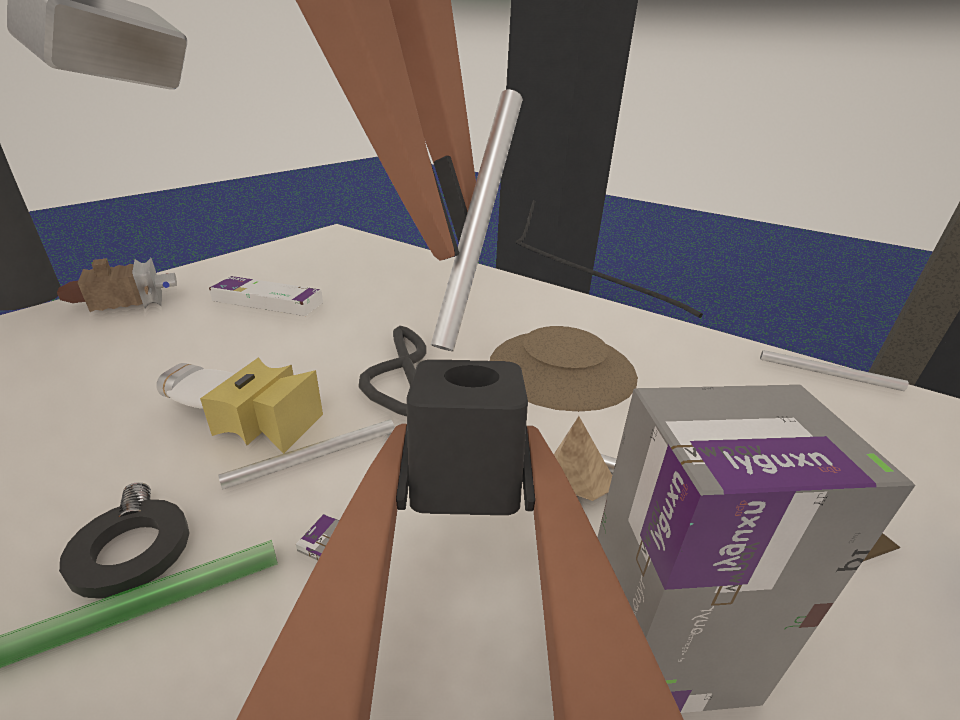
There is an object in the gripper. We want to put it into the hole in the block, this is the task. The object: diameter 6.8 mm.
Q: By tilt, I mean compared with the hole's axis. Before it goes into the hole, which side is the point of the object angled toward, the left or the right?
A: It's angled toward the left.
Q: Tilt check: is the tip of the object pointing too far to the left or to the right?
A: left
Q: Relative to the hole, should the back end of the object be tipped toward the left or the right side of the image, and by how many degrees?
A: Toward the left side, 14.4 degrees
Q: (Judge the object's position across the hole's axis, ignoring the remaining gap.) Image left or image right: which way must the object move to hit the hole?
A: Image right
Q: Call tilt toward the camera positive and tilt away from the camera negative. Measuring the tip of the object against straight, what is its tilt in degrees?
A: +28.3°
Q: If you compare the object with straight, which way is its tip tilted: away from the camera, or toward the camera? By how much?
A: Toward the camera, 28.3 degrees
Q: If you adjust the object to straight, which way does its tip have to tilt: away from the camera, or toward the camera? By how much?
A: Away from the camera, 28.3 degrees
